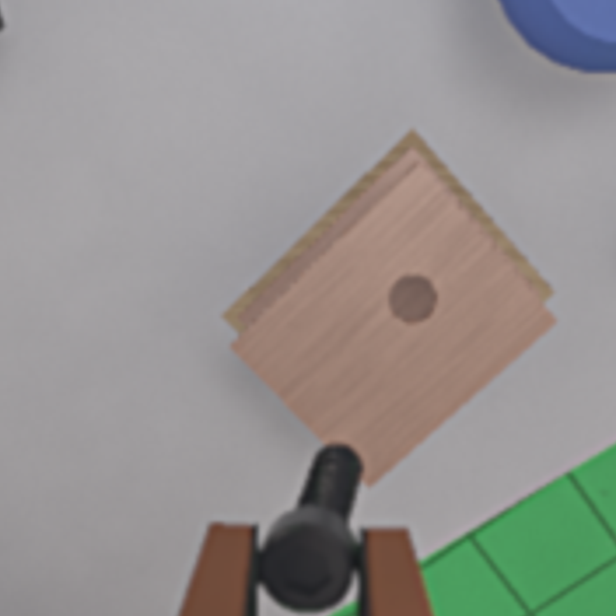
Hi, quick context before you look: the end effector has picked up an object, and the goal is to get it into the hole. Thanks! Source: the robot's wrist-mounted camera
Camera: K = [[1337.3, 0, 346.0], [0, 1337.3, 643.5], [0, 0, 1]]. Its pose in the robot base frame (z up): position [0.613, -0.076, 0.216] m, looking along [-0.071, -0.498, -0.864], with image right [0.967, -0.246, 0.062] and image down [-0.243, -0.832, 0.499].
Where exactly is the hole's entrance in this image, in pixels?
(412, 299)

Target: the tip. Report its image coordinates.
(337, 466)

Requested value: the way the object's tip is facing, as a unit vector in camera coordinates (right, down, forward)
[0.09, -0.43, 0.90]

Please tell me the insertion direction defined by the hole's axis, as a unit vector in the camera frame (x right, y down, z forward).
[-0.01, -0.45, 0.89]

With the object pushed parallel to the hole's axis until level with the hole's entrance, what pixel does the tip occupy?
(336, 340)

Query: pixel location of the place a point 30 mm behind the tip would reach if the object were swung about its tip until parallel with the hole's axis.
(339, 572)

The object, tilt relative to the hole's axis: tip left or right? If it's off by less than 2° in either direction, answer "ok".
Right

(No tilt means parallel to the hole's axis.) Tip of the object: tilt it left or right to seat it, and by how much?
Left by 5.8°

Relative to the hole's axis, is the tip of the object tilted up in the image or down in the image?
Down

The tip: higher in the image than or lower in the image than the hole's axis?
Lower

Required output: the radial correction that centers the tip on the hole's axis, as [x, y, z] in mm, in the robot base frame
[12.7, 3.2, 0.3]

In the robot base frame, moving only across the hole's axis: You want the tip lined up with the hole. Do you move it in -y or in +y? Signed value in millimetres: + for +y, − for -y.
3.2
